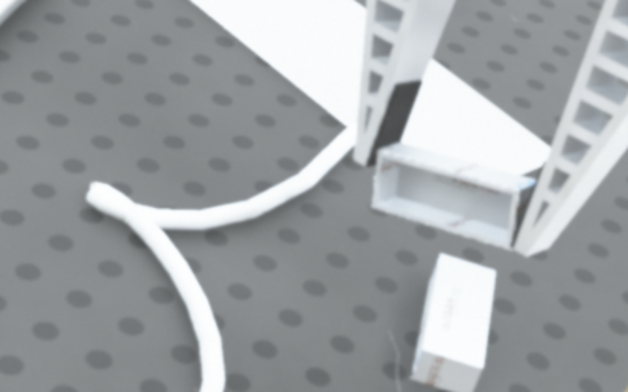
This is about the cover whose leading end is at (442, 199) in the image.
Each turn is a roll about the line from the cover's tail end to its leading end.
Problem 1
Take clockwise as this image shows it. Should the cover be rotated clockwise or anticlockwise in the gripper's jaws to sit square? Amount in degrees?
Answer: Clockwise, 13°

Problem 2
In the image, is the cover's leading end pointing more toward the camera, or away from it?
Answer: Toward

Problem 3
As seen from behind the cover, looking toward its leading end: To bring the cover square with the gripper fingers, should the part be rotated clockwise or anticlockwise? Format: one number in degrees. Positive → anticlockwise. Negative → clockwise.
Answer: 13
